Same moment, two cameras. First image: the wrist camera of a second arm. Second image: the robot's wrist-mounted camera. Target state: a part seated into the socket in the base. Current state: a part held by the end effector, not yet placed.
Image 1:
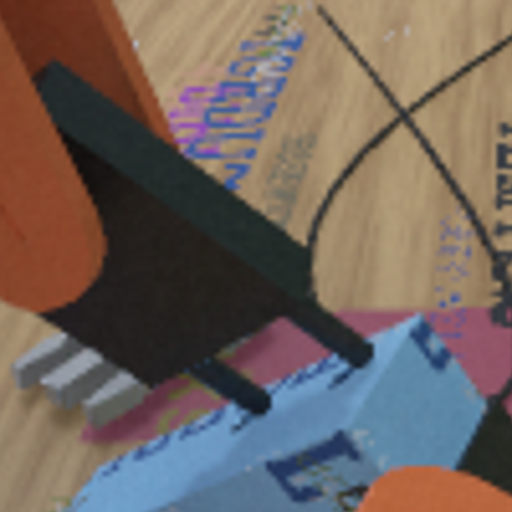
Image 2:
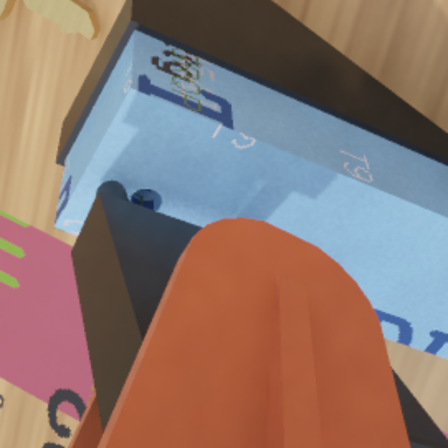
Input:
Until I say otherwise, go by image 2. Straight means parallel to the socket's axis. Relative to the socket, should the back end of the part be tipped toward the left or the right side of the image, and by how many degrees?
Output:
Toward the left side, 10.5 degrees

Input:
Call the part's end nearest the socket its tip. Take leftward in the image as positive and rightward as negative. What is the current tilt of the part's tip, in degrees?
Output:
10.5°

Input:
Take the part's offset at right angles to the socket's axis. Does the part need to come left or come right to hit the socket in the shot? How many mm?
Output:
Right, 4.7 mm

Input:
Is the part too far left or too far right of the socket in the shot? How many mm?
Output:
Left, 4.7 mm

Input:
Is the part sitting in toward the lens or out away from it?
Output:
in

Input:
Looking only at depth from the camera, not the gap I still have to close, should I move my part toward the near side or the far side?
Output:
Toward the far side.

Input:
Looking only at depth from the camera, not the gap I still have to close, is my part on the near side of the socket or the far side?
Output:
It's on the near side.

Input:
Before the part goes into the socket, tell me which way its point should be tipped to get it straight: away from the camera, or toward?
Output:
Toward

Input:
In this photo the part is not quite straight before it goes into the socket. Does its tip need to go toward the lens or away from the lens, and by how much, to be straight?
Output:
Toward the lens, 17.9°

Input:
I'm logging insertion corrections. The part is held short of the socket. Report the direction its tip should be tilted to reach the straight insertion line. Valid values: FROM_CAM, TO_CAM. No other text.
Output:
TO_CAM
